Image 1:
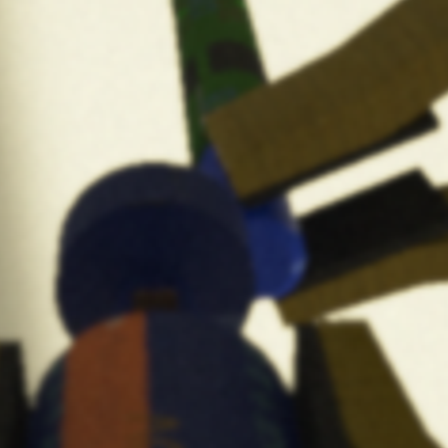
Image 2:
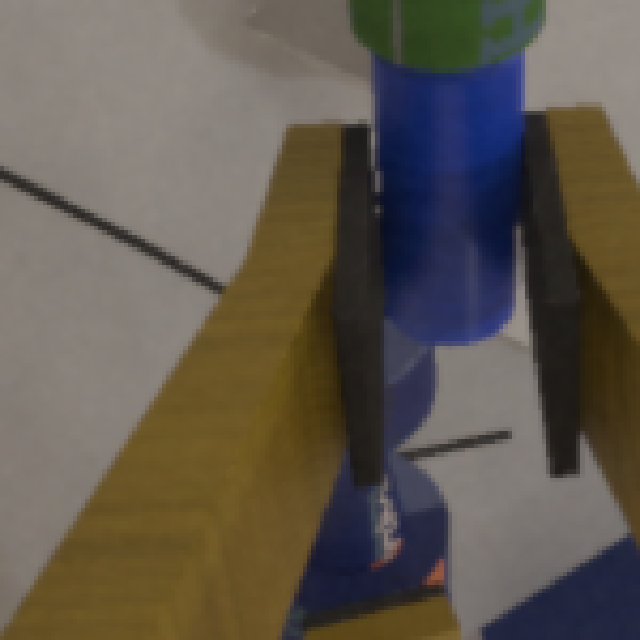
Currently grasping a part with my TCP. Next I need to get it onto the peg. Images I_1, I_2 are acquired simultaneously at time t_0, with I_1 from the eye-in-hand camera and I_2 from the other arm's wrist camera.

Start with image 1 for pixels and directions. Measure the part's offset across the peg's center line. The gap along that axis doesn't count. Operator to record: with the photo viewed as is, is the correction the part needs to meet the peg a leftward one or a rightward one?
Rightward
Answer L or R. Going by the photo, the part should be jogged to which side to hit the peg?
R
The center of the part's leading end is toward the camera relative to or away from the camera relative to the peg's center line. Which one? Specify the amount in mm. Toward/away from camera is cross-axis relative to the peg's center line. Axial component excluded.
Toward, 11 mm
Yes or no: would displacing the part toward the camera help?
No
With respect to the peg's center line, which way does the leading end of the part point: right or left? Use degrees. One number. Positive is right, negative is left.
0
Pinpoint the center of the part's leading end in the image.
(152, 249)
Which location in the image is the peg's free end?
(258, 268)
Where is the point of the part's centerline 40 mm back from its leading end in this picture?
(161, 433)
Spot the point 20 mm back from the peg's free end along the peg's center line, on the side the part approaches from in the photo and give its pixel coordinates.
(273, 344)
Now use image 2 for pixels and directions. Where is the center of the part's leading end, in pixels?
(325, 315)
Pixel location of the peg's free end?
(450, 312)
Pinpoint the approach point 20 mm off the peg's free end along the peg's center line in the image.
(451, 441)
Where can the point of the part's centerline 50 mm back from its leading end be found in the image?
(351, 575)
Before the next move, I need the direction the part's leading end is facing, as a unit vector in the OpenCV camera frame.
[-0.04, -0.74, -0.67]
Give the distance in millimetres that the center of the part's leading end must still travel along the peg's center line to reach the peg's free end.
11 mm
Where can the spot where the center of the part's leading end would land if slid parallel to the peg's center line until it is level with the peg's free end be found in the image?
(318, 242)
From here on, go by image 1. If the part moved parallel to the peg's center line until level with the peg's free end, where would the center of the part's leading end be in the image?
(150, 210)
